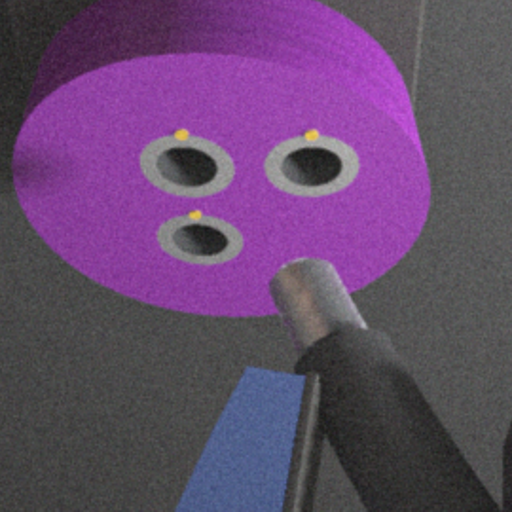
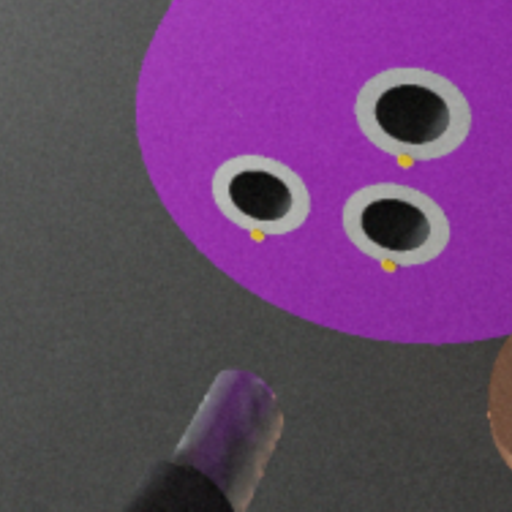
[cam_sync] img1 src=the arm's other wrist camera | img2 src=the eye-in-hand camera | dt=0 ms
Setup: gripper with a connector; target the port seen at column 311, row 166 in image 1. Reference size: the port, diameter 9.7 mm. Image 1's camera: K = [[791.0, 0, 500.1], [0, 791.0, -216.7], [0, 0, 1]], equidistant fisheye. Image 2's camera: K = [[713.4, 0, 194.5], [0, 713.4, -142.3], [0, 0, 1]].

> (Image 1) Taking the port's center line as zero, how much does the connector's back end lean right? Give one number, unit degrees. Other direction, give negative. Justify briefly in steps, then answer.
Tip at [297, 272]
30 mm back along its center line: [404, 465]
If it were straight, that would be at [325, 482]
The difference has a component of 80.9 px right
At about 9.33 px/mm, that's 80.9 / 9.33 = 8.7 mm
Its back end leans asin(8.7 / 30) = 17° that way, so its tip points left
Answer: +17
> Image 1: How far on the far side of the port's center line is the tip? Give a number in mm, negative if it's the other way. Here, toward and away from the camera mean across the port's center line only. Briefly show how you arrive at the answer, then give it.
Image 1: tip at [297, 272], port at [311, 166]
Image 2: tip at [254, 392], port at [260, 195]
Let g be the gap along the axis, d the offset away from image 1's camera, and s the offset to the right in image 1
s ≈ -3.6 mm
In image 1 it looks 14.1 mm out along the axis: 0.75 g + 0.66 d + 0.01 s = 14.1
In image 2 it looks 21.2 mm out along the axis: 0.72 g - 0.69 d + 0.11 s = 21.2
Solving: g = 24.2 mm, d = -6.1 mm
Answer: -6.1
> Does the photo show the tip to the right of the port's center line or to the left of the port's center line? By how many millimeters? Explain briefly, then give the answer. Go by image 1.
Tip at [297, 272], port at [311, 166]
Gap along the axis ≈ 24.3 mm
Pushed straight in, it lands at [286, 142]
Its miss has a component of 23.2 px left
Scale that way ≈ 6.48 px/mm
Offset = 23.2 / 6.48 = 3.6 mm
Answer: left, 3.6 mm
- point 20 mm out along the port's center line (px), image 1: [324, 269]
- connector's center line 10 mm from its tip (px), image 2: [212, 474]
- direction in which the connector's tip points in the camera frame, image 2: [0.52, -0.29, 0.80]
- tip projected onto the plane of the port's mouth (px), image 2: [282, 230]
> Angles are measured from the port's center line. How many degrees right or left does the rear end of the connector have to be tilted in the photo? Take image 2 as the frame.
17° right.
